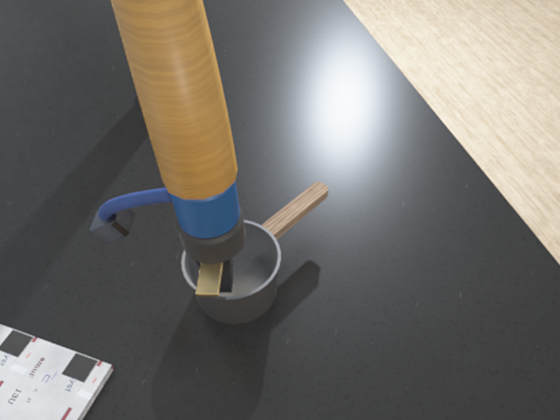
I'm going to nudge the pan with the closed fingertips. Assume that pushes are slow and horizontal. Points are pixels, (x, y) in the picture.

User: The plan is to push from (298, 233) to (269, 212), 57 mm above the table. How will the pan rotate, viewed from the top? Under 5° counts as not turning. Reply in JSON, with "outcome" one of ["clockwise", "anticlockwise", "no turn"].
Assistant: {"outcome": "anticlockwise"}
